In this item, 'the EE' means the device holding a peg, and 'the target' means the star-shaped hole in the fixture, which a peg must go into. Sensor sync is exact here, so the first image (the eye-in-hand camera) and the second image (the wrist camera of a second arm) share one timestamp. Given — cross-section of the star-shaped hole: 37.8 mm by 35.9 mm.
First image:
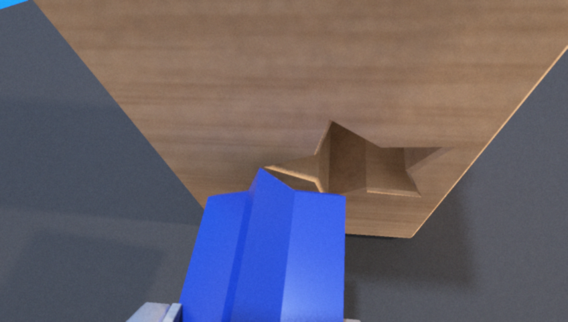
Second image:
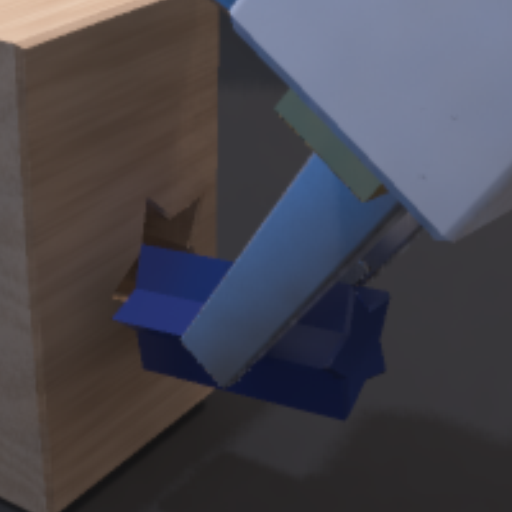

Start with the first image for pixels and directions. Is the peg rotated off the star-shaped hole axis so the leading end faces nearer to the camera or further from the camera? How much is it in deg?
7 degrees further
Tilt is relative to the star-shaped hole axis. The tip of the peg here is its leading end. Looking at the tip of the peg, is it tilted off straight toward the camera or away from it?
Away
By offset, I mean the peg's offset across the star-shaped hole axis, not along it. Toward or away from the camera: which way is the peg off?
Away from the camera
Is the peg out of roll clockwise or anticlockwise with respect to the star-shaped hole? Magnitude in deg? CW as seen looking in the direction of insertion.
10 degrees clockwise
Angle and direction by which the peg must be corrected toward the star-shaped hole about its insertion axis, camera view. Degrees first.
10° counterclockwise
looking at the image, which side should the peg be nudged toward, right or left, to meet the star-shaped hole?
right
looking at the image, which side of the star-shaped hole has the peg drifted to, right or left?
left
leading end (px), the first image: [279, 203]
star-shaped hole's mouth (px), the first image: [356, 171]
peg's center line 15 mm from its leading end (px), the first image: [269, 271]
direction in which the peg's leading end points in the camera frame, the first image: [0.12, -0.81, 0.58]
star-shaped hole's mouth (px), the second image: [164, 263]
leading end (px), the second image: [152, 302]
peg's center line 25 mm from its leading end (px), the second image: [240, 321]
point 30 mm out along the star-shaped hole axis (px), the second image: [267, 297]
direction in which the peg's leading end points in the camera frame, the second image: [-0.84, -0.17, 0.52]
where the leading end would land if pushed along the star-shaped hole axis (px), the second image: [122, 291]
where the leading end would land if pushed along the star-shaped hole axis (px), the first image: [283, 168]
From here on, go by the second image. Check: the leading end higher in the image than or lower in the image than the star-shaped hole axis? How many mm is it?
9.7 mm lower
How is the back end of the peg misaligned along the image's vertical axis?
Tilted up
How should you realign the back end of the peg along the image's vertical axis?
Tilt it down
